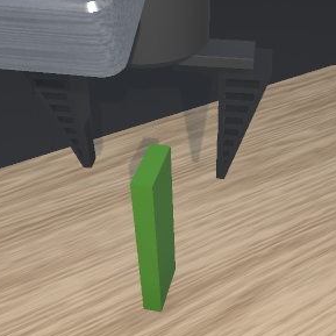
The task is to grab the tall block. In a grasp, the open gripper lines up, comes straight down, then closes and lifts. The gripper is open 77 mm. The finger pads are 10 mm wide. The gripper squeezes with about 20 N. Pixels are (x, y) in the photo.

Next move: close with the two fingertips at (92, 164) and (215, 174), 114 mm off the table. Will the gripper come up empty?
No.
